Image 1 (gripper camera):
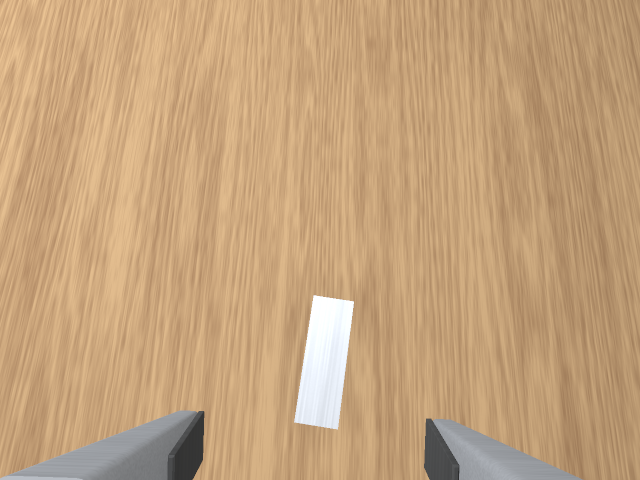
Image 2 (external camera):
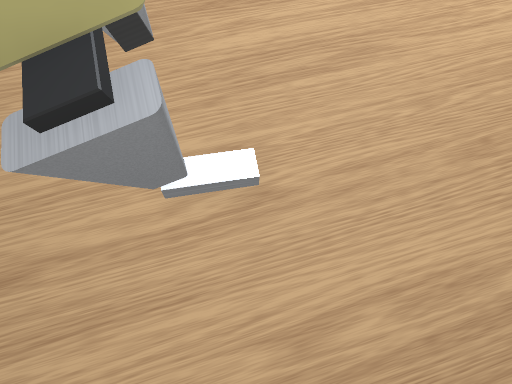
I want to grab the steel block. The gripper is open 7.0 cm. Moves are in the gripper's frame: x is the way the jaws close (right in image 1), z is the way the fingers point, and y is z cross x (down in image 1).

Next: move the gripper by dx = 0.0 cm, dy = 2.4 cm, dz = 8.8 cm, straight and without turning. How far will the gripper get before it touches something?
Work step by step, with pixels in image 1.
Path of the gripper's tip: [314, 438] to [315, 393]
Height above the table: 7.8 cm to -1.3 cm
After 7.8 cm, a finger hits the table at [383, 414].
Answer: About 7.8 cm
